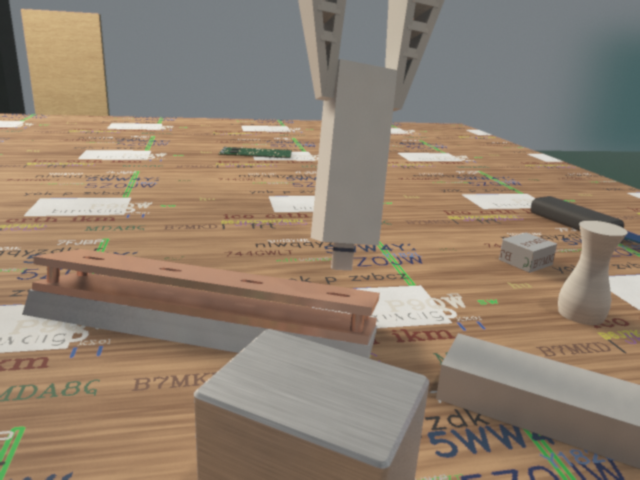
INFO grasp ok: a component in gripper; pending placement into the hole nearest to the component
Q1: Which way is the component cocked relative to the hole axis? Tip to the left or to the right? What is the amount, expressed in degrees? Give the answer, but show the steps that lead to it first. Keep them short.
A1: Tip at [341, 269]
50 mm back along its center line: [354, 140]
If it were straight, that would be at [356, 140]
The difference has a component of 1.8 px to the left
At about 2.61 px/mm, that's 1.8 / 2.61 = 0.7 mm
Its back end leans asin(0.7 / 50) = 1° that way, so its tip points to the right
Answer: right, 1°

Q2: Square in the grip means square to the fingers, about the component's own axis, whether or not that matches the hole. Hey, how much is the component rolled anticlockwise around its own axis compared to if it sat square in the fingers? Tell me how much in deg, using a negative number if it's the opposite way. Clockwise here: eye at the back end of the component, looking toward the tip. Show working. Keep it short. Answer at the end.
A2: Across its tip, its midline runs from [331, 269] to [351, 270]
Square in the fingers, that would run from [331, 268] to [351, 270]
So it's rolled about 2° anticlockwise
Answer: 2

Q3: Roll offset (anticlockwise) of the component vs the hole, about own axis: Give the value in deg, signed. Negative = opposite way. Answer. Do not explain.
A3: 30

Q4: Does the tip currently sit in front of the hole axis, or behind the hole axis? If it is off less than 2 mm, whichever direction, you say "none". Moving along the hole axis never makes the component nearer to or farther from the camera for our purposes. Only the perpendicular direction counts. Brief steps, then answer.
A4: Tip at [341, 269], hole at [338, 294]
Gap along the axis ≈ 10.9 mm
Pushed straight in, it lands at [338, 296]
Its miss has a component of 2.1 px toward the viewer
Scale that way ≈ 0.52 px/mm
Offset = 2.1 / 0.52 = 4.0 mm
Answer: in front

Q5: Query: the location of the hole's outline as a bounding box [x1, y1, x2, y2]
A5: [326, 292, 350, 297]

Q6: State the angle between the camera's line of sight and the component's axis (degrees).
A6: 83°

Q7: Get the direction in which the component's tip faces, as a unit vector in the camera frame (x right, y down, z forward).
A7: [-0.10, 0.99, 0.07]
